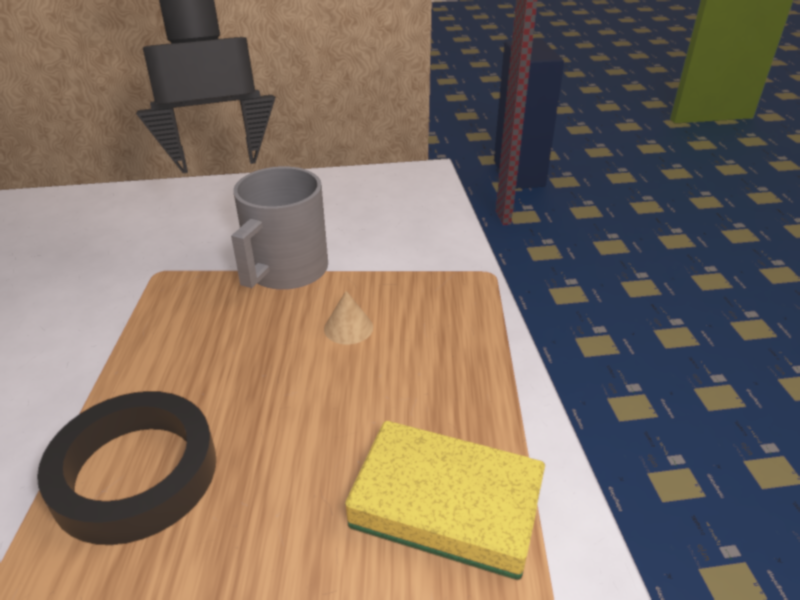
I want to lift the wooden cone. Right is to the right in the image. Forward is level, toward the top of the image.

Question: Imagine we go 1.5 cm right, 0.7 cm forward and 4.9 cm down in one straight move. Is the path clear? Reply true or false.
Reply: true
